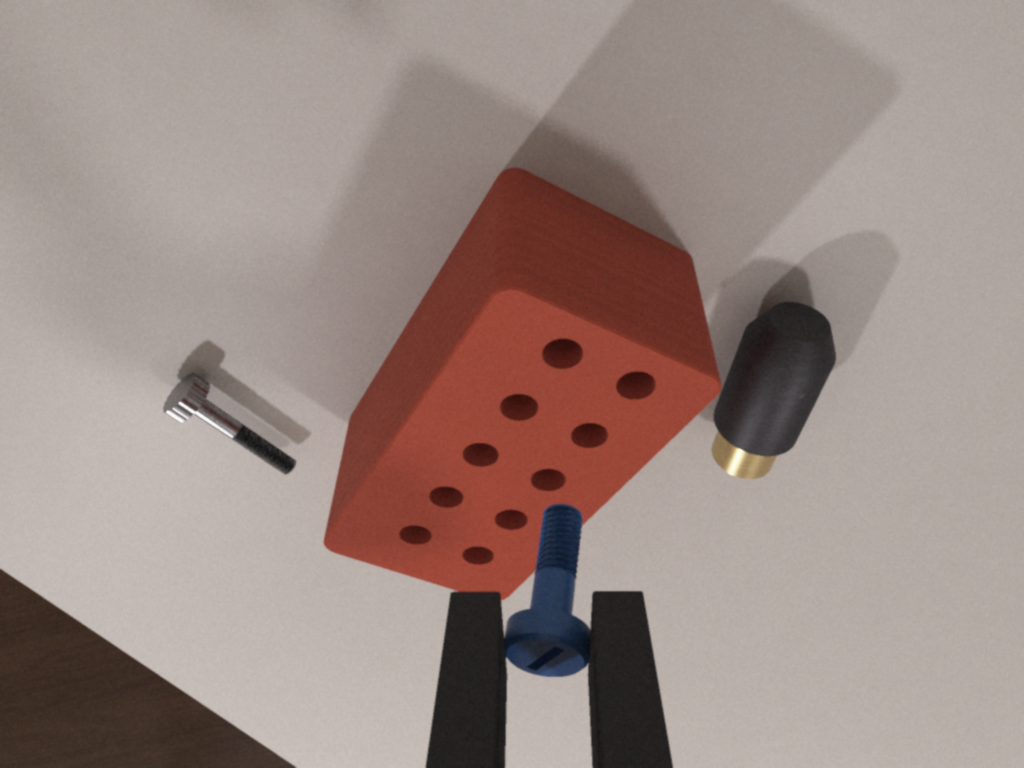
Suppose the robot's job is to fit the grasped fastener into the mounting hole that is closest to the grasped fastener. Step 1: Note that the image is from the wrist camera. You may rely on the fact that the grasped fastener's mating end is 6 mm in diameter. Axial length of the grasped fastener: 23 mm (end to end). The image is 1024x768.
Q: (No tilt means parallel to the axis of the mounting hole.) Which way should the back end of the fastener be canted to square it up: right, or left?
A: It should be canted right.
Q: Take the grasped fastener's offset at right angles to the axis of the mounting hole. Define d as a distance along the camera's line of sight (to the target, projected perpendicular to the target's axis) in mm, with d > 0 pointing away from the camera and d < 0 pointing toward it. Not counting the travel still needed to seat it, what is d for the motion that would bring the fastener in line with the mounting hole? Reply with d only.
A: 0.9
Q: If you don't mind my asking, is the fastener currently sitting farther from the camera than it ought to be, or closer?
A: closer
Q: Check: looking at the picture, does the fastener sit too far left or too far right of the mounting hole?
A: Too far left
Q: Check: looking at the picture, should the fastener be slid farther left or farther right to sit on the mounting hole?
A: Farther right
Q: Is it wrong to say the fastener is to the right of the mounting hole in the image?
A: Yes
